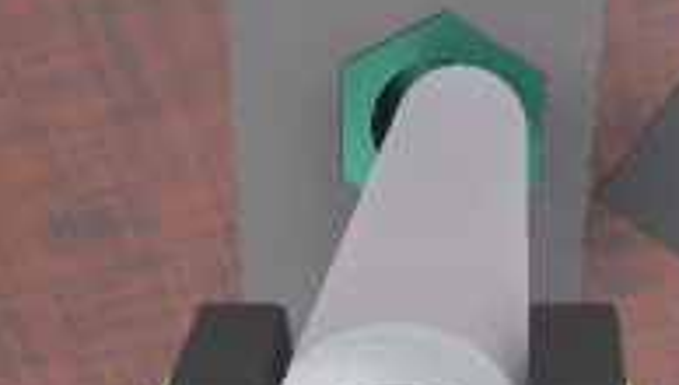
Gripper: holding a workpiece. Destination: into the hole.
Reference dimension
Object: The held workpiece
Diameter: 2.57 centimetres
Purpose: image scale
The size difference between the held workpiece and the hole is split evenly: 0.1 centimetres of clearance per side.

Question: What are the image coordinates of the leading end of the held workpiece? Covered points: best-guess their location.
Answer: (461, 131)

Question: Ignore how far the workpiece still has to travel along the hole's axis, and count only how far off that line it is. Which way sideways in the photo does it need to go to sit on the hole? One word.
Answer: left

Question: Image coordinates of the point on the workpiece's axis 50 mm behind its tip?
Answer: (445, 212)

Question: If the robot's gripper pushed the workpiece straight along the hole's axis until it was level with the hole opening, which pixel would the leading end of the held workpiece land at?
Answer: (461, 130)

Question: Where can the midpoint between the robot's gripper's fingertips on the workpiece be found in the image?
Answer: (412, 366)

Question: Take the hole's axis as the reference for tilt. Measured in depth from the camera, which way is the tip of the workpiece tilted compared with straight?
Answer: Away from the camera

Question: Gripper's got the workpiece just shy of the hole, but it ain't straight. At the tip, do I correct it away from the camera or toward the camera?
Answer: Toward

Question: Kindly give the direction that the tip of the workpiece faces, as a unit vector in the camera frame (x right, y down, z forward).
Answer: [0.00, -0.42, 0.91]

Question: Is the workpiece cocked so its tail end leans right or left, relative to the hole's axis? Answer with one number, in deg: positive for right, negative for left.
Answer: 0

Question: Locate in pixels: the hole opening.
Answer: (442, 129)

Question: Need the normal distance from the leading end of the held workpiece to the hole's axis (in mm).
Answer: 4 mm
